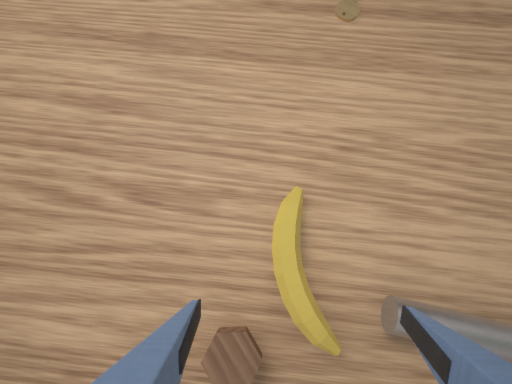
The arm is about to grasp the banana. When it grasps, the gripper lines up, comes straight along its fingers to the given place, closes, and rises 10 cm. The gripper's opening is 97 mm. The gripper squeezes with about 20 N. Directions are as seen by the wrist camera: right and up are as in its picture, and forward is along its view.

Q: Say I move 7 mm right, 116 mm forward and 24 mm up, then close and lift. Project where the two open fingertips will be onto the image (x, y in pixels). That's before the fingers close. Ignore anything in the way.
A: (233, 228) and (341, 231)

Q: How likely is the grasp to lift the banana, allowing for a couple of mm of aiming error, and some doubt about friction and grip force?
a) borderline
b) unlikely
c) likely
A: a
